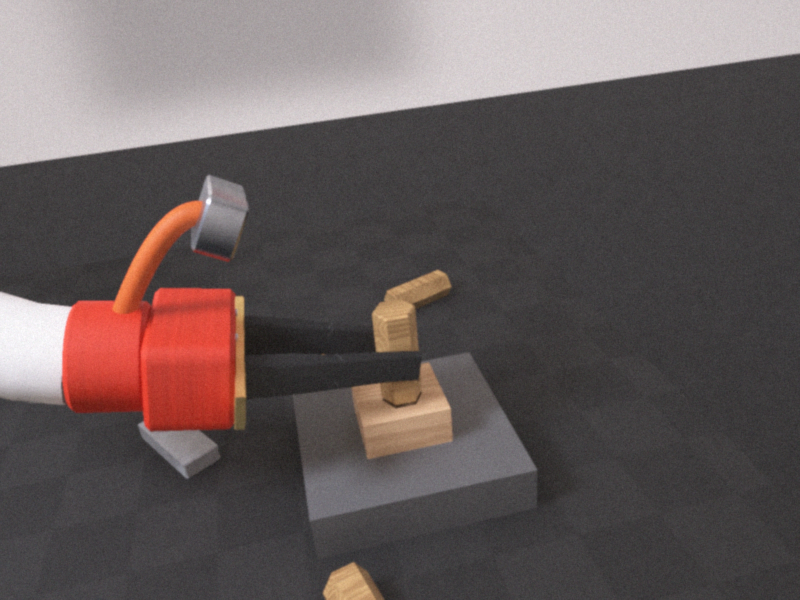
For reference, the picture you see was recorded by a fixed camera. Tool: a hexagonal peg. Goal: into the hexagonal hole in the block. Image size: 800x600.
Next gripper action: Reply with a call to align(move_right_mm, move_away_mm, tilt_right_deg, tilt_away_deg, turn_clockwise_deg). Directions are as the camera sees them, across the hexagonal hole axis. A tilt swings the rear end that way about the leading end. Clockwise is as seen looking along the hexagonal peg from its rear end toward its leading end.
align(0.1, 0.0, 0, 0, 0)
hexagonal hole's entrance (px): [402, 396]
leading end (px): [401, 393]
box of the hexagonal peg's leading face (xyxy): [384, 383, 419, 404]
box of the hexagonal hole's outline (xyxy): [382, 384, 421, 408]
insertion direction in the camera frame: [0.09, 0.87, 0.48]
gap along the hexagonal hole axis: 2.2 mm
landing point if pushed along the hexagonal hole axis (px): [402, 396]
